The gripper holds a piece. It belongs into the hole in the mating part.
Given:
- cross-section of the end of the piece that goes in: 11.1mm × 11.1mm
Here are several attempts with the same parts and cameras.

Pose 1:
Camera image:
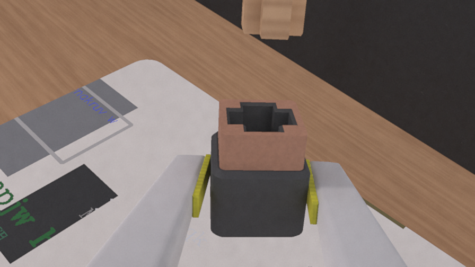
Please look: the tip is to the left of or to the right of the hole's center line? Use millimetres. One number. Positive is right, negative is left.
0.8

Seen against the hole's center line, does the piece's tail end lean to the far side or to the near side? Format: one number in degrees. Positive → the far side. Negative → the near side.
1

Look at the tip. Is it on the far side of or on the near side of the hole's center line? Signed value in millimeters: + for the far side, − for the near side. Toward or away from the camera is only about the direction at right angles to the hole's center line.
1.5
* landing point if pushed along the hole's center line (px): (264, 113)

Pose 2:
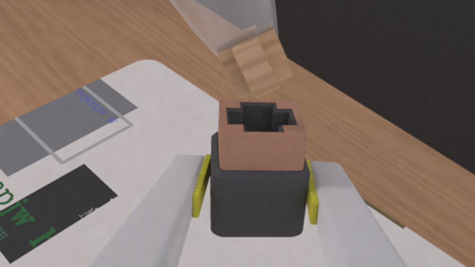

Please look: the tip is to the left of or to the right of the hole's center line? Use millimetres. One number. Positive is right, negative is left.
0.4

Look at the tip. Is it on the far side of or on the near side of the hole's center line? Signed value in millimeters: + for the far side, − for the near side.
-2.2
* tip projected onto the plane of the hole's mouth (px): (262, 121)

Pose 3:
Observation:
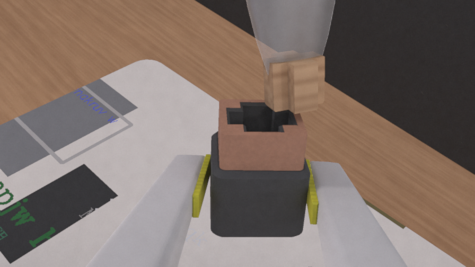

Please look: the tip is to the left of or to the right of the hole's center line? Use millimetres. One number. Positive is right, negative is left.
6.6

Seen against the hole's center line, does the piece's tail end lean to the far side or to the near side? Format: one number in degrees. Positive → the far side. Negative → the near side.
4

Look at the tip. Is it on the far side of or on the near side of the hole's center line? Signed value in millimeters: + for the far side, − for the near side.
3.2
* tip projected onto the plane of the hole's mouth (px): (293, 112)

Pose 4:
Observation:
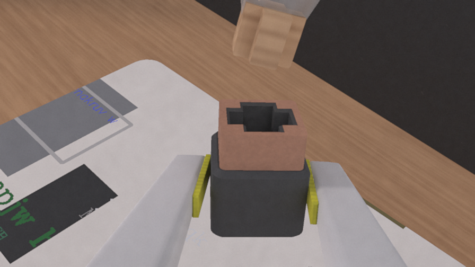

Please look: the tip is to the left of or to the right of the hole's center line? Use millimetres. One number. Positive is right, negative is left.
-1.0

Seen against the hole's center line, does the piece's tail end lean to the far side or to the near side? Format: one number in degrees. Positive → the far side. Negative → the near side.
2

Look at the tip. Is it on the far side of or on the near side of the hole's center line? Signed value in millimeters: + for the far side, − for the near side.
-1.1
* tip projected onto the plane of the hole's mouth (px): (255, 118)

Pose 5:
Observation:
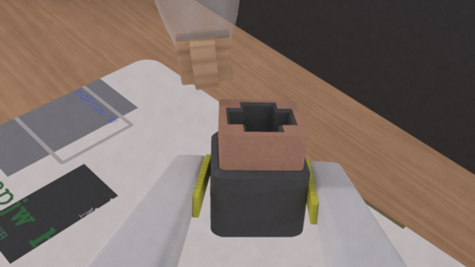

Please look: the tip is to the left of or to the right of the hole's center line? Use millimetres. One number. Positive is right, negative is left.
-11.5

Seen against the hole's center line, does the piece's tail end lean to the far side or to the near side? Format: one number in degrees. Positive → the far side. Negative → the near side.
-4

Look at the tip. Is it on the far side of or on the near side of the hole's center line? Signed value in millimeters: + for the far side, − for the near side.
10.3
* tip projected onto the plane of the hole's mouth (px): (207, 93)

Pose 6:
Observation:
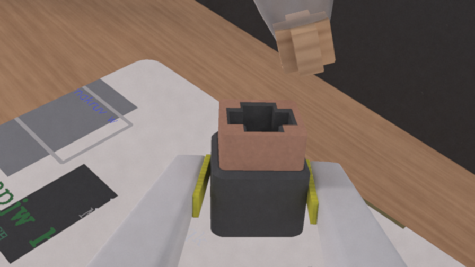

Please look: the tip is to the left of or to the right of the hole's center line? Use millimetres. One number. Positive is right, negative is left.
8.7

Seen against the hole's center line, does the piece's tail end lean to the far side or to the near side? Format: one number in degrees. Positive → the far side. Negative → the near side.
-9

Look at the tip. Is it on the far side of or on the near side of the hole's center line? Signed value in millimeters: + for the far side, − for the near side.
12.7
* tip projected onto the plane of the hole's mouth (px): (304, 95)

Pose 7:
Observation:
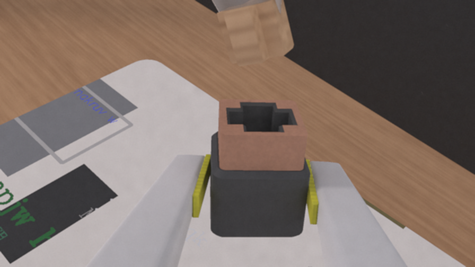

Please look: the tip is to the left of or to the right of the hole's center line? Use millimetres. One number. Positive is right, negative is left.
-0.5

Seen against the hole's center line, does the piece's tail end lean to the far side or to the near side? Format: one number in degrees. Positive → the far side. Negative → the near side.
6

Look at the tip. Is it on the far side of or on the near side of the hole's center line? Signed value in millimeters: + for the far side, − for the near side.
-2.3
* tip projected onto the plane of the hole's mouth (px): (258, 120)

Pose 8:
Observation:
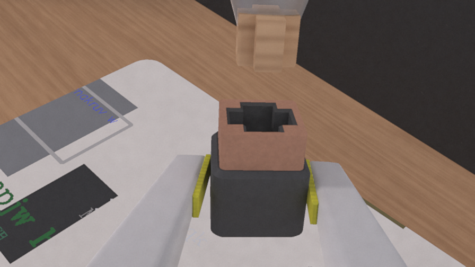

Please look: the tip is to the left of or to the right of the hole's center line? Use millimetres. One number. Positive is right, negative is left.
0.0

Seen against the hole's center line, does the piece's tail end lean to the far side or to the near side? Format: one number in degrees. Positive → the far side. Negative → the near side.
0

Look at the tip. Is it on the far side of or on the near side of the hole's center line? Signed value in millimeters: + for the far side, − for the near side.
0.0
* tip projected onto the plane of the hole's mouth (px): (260, 116)
